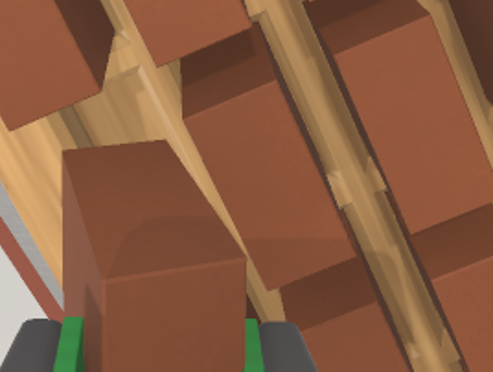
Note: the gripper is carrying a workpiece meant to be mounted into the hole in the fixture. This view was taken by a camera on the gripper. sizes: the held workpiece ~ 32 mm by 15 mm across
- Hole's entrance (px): (134, 171)
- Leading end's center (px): (114, 250)
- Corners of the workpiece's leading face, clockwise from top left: (61, 149), (165, 138), (164, 345), (63, 363)
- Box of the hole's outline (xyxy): [54, 77, 212, 260]
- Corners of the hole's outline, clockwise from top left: (54, 112), (136, 77), (212, 228), (133, 260)
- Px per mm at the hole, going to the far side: 5.0
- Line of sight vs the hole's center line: 31°
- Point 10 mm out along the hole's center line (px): (132, 203)
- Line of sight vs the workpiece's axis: 31°
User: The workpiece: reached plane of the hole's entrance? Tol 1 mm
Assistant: No
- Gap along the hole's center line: 26.9 mm
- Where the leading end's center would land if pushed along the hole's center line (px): (126, 154)
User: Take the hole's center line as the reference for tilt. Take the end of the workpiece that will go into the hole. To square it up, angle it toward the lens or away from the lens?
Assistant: Toward the lens
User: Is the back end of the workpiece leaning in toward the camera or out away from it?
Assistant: toward
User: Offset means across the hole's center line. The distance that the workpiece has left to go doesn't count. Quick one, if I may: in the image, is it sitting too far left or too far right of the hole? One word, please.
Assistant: left
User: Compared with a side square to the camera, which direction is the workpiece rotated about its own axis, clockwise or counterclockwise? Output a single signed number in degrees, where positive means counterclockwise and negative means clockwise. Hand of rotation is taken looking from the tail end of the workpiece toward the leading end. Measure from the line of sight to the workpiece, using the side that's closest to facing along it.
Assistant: -18
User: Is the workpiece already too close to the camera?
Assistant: Yes
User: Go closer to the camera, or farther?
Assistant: Farther.
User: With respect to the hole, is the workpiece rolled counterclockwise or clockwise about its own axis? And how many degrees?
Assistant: Clockwise, 26°
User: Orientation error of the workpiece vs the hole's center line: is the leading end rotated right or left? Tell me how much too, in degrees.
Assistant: Left, 15°
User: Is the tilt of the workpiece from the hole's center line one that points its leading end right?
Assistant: No
